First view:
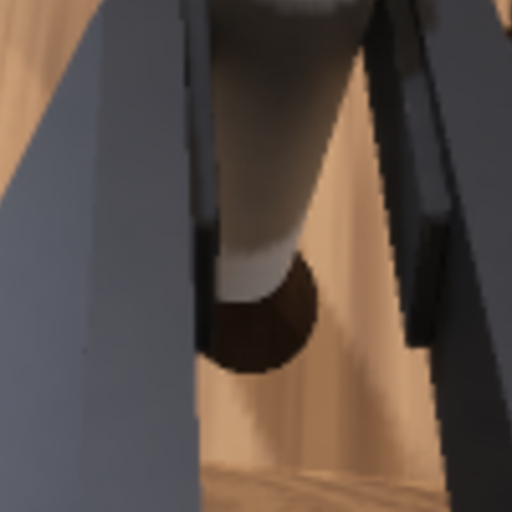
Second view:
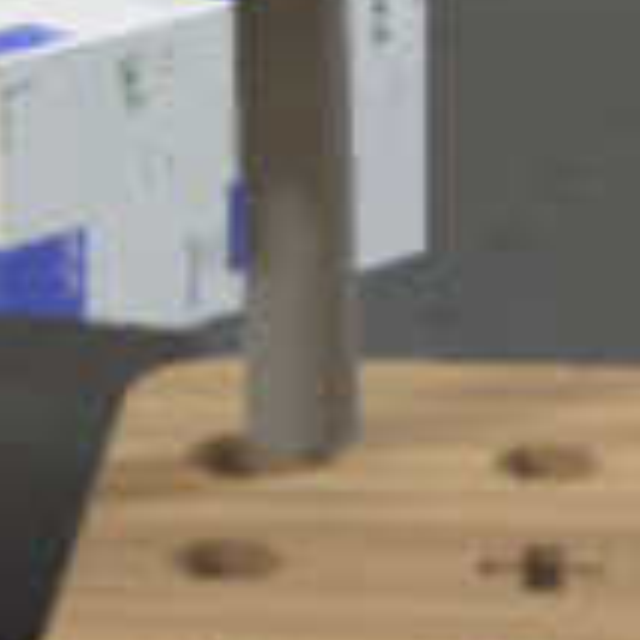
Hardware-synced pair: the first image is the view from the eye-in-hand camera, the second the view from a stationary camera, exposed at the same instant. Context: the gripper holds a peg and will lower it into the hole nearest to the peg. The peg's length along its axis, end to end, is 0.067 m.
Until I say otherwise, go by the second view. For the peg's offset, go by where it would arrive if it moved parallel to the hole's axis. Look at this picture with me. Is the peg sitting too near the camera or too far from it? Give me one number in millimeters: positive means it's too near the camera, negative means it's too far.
-1 mm
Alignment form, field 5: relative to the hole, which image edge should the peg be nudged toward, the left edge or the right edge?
Left edge
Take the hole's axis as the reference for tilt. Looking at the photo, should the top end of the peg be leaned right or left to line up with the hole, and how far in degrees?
Right, 1.6°
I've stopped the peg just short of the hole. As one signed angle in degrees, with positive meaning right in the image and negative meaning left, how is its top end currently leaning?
-1.6°
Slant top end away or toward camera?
away
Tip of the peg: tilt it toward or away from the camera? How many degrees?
Toward, 1.7°
